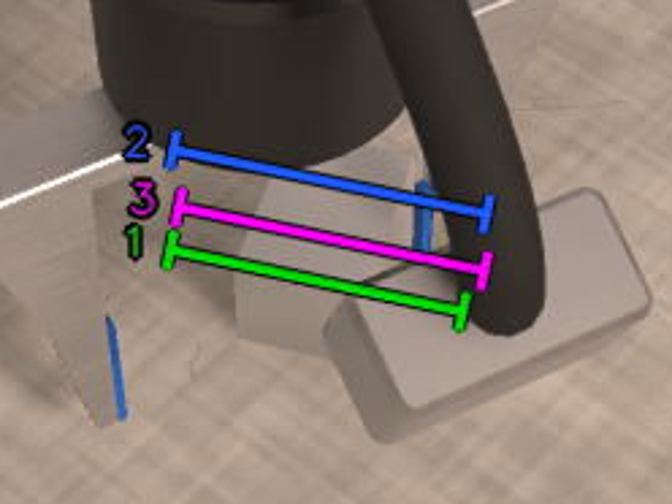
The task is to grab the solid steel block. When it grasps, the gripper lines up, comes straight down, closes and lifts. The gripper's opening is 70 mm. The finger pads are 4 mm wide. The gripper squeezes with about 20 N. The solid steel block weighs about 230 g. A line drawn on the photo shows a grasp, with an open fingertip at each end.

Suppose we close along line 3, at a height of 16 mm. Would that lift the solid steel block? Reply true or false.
true
